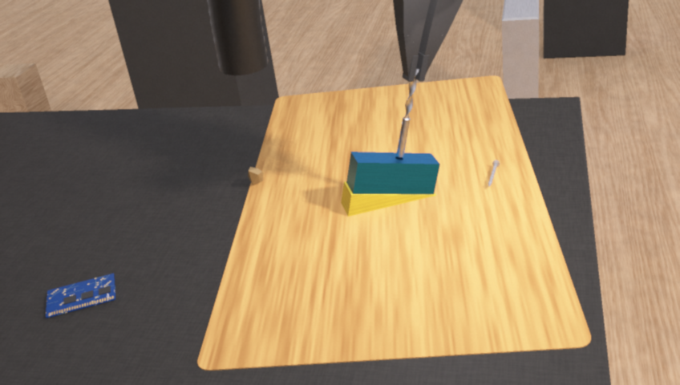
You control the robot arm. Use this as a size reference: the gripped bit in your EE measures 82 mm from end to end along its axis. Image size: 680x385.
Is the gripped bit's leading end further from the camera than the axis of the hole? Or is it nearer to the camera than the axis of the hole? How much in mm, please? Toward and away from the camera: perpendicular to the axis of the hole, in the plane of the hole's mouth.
Can't tell exactly from this view: somewhere between 2 mm nearer and 9 mm further. A closer look or another angle would help.
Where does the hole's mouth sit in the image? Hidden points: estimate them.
[399, 158]
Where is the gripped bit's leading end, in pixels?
[399, 156]
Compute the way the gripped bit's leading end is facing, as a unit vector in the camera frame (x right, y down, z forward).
[-0.13, 0.89, 0.44]
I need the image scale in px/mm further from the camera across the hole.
0.4
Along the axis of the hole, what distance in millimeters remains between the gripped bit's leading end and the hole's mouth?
2 mm
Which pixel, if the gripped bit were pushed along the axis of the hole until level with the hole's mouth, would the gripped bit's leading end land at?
[399, 158]
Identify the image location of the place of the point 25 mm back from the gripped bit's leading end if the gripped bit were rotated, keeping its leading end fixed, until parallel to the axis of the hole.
[404, 130]
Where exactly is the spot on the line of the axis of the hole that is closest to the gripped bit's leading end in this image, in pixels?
[399, 156]
